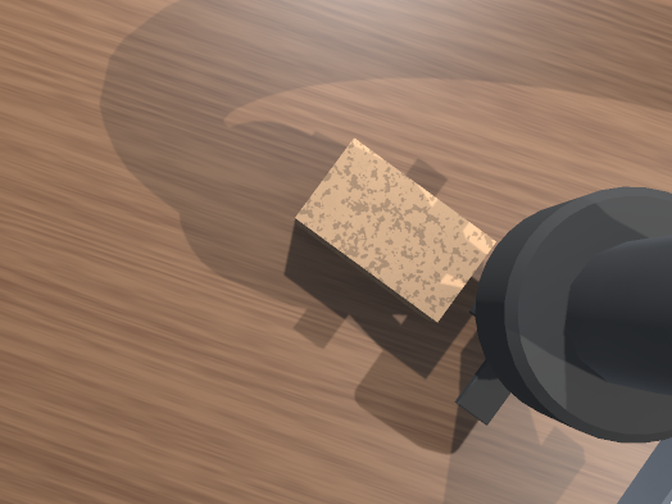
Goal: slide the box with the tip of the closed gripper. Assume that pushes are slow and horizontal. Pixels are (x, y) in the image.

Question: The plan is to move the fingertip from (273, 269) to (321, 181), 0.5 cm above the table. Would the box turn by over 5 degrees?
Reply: Yes
